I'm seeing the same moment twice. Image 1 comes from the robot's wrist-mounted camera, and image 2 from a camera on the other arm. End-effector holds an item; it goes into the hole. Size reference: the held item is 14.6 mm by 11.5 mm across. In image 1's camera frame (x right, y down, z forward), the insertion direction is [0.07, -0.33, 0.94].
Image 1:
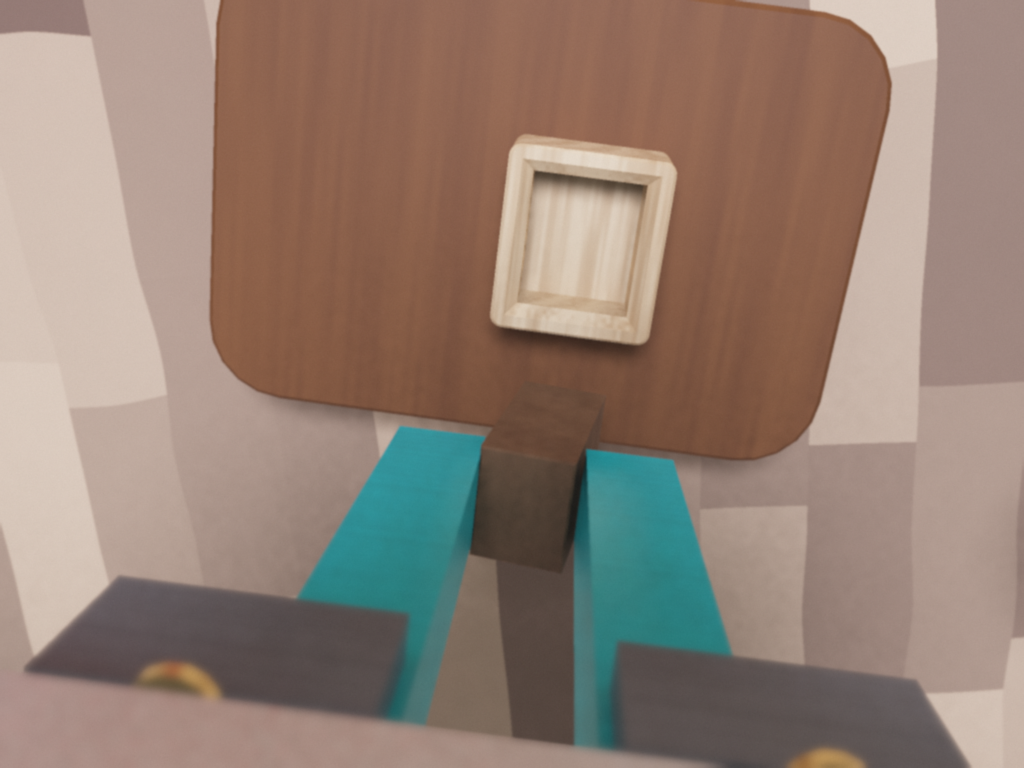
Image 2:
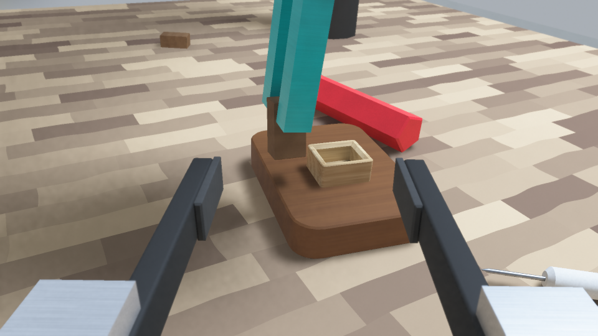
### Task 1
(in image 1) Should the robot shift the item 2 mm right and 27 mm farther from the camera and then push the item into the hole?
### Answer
Not yet. That move goes the wrong way. Tilt the item's tail end 8.7° right, pivoting on its tip. Move the item 2 mm right and 27 mm closer to the camera. Then slide it straight in.
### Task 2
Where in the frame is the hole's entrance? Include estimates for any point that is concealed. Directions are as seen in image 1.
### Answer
(580, 247)
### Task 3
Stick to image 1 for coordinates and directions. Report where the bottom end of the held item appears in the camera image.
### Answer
(559, 435)
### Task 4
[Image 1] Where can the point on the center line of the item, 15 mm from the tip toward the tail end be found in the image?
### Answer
(538, 476)
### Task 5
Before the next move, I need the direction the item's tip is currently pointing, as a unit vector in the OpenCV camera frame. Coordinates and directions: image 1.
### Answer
[0.22, -0.30, 0.93]
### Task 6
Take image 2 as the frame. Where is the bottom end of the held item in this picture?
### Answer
(286, 154)
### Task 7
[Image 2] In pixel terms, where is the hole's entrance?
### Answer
(339, 152)
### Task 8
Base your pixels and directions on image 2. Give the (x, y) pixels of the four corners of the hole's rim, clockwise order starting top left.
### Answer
(316, 146), (351, 143), (364, 157), (327, 161)
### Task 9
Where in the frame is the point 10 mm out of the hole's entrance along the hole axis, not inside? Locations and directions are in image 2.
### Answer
(341, 133)
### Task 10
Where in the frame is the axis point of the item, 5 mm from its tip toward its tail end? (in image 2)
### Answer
(286, 144)
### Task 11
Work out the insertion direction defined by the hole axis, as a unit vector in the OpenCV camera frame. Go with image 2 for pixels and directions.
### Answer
[-0.05, 0.86, 0.50]
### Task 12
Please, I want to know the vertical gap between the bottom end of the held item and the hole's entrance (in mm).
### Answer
2
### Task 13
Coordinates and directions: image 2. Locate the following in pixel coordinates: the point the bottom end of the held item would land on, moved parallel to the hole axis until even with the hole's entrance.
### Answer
(286, 158)
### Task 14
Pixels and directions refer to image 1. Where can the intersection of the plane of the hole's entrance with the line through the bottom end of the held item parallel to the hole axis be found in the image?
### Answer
(559, 429)
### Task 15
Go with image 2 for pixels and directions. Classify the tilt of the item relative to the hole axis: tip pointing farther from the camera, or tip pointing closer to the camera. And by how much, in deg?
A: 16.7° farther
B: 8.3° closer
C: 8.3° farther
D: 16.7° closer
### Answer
B
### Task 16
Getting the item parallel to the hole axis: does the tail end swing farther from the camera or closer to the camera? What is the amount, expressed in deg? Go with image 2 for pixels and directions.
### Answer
8.3° closer
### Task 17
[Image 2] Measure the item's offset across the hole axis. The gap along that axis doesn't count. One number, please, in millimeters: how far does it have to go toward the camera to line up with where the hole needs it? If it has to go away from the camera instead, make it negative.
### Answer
-10 mm
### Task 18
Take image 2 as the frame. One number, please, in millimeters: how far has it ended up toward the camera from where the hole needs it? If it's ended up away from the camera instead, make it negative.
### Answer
+10 mm
